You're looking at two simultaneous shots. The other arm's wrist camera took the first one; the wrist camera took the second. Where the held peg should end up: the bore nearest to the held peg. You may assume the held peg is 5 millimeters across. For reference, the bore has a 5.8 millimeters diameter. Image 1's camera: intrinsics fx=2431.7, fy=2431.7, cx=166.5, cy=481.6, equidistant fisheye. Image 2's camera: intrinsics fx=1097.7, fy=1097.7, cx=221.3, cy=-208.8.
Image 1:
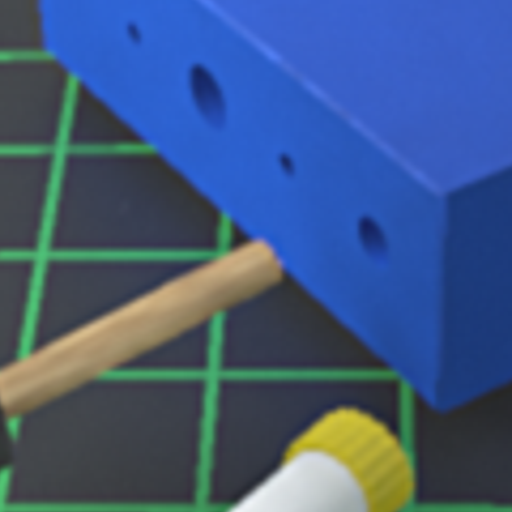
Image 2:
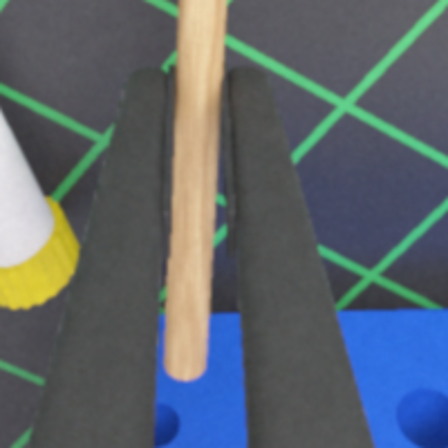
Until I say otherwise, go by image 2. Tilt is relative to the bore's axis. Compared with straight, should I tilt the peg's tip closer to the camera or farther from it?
Farther from the camera.

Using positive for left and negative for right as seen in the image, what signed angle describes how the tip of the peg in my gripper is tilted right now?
3°

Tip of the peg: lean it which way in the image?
Right

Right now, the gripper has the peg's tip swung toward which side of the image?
Left

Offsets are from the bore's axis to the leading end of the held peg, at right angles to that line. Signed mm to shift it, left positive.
4 mm

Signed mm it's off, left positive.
-4 mm

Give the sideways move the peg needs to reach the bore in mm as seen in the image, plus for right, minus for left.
-4 mm
